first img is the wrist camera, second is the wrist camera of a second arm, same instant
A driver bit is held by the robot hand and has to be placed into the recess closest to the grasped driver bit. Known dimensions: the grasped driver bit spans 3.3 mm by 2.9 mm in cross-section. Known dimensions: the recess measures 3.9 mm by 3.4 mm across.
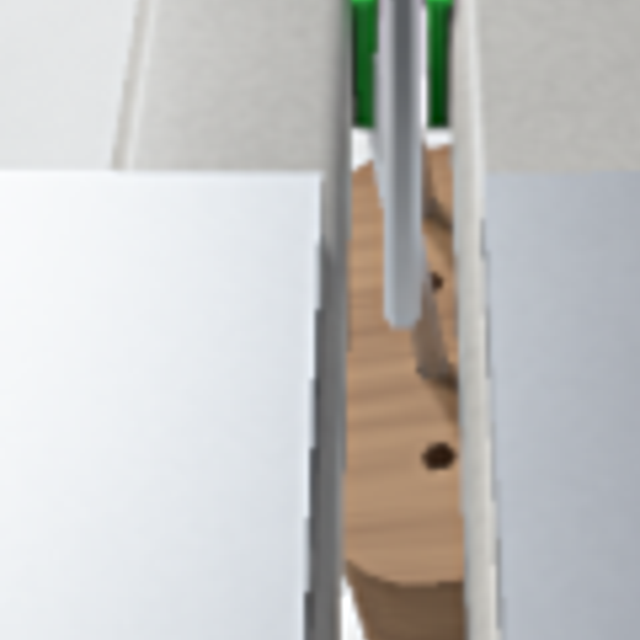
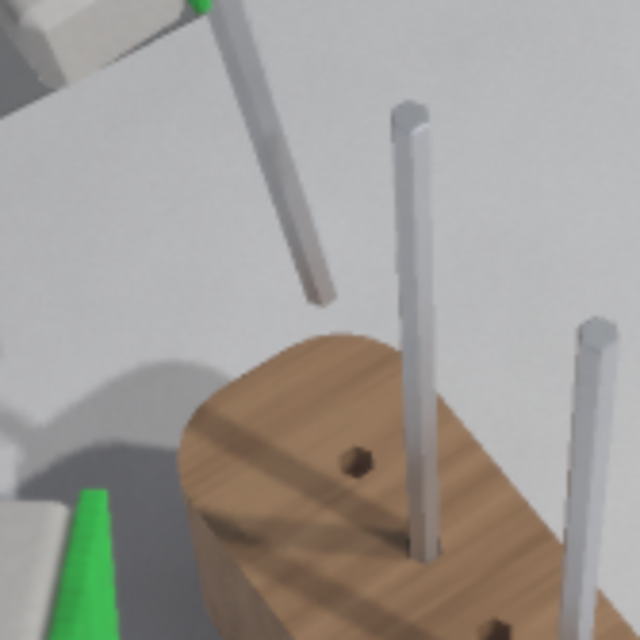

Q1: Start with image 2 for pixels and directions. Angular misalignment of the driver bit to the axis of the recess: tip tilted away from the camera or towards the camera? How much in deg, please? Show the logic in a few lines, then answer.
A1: If it were straight, the driver bit would be seen about 33° from end-on
It's seen about 29° from end-on
Its top leans 33 - 29 = 4° towards the camera, so its tip points away from the camera
So: away, 4°

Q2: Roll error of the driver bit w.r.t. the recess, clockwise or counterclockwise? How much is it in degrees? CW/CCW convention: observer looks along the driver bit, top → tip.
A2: Unclear from this view: somewhere between 22° clockwise and 9° counterclockwise. I'd look again from closer, or from another side.

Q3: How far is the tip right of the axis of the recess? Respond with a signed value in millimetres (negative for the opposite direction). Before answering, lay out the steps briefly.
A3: Tip at (322, 293), recess at (356, 462)
Gap along the axis ≈ 27.0 mm
Pushed straight in, it lands at (335, 435)
Its miss has a component of 18.6 px left
Scale that way ≈ 9.77 px/mm
Offset = 18.6 / 9.77 = 1.9 mm
So: -1.9

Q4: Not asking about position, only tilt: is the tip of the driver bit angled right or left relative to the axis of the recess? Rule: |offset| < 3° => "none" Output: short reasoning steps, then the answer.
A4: Tip at (322, 293)
30 mm back along its center line: (267, 128)
If it were straight, that would be at (305, 99)
The difference has a component of 40.5 px left
At about 11.95 px/mm, that's 40.5 / 11.95 = 3.4 mm
Its top leans asin(3.4 / 30) = 7° that way, so its tip points right
So: right

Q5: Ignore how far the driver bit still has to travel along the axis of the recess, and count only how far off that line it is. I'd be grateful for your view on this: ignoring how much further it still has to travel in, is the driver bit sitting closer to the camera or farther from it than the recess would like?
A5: farther

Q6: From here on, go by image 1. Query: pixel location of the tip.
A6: (402, 316)

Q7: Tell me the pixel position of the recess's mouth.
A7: (439, 456)

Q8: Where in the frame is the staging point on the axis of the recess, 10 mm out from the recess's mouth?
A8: (426, 397)

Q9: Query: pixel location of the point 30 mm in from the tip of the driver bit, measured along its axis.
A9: (401, 69)

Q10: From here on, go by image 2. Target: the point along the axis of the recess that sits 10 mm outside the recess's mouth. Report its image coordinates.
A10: (352, 413)

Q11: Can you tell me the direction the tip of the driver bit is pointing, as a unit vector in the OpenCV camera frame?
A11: [0.11, 0.37, 0.92]

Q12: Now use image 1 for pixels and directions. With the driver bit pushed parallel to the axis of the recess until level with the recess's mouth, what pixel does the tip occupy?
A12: (440, 486)
